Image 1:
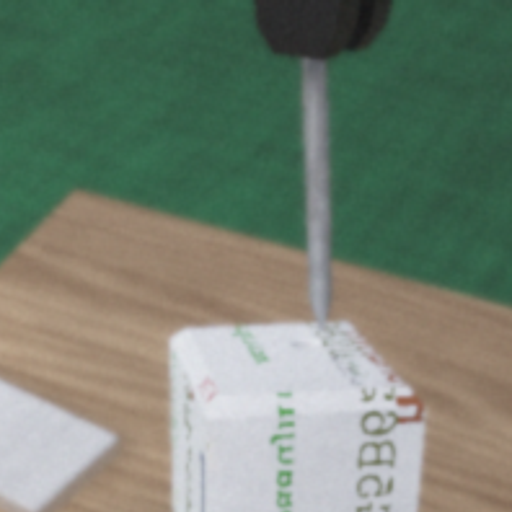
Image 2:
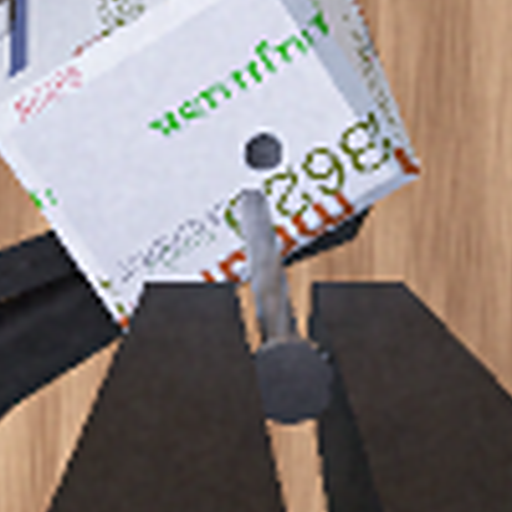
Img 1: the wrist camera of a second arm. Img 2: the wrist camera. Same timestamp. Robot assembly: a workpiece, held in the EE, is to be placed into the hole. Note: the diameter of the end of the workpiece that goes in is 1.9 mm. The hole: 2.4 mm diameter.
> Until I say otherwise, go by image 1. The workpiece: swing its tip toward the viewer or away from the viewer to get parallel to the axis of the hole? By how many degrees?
1 degree away
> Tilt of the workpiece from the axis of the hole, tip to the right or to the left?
right
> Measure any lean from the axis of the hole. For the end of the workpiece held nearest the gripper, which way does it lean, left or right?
left
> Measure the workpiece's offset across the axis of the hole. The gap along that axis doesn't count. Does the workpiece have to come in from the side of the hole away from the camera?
No
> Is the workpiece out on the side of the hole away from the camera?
No
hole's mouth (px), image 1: (305, 343)
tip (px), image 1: (321, 332)
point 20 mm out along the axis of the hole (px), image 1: (314, 94)
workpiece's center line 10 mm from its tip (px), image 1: (318, 210)
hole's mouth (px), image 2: (264, 154)
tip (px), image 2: (249, 190)
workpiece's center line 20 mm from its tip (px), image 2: (271, 294)
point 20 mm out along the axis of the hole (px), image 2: (292, 277)
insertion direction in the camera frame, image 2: [-0.01, -0.36, 0.93]
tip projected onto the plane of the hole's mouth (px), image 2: (247, 182)
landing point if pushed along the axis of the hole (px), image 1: (321, 349)
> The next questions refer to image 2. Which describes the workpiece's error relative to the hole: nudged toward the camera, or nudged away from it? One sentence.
It's nudged away from the camera.
